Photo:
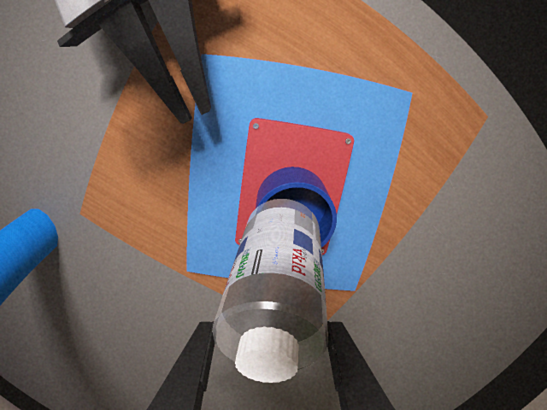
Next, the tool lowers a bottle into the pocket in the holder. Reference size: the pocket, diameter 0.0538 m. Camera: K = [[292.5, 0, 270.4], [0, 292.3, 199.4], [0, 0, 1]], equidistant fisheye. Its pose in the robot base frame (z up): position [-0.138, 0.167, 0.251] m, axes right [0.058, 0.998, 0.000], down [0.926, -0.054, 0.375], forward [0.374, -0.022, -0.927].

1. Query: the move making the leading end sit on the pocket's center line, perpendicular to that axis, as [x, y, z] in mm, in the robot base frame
[-3.1, 9.9, 0.0]
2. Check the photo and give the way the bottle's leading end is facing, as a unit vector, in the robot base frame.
[-0.04, 0.10, -0.99]
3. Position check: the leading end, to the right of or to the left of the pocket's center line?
left
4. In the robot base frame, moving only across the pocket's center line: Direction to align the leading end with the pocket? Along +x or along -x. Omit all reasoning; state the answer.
-x
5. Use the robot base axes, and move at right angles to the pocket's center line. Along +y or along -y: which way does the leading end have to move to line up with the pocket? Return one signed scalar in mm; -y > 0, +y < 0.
-10
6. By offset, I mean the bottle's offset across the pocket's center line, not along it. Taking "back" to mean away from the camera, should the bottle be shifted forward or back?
forward
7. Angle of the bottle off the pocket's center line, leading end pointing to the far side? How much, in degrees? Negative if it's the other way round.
-1.9
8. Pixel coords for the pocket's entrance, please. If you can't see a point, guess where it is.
(296, 222)
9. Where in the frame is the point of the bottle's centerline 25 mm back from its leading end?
(280, 250)
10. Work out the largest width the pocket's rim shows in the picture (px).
74
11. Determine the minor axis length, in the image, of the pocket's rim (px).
66
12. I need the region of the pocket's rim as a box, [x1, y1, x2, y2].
[258, 187, 332, 253]
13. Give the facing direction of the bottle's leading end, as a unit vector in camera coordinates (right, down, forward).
[0.09, -0.42, 0.90]
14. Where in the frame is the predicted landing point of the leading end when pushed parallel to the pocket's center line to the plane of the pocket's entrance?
(282, 226)
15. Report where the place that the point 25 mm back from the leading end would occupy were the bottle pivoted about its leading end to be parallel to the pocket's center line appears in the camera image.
(284, 249)
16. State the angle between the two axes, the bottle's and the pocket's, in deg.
6.0
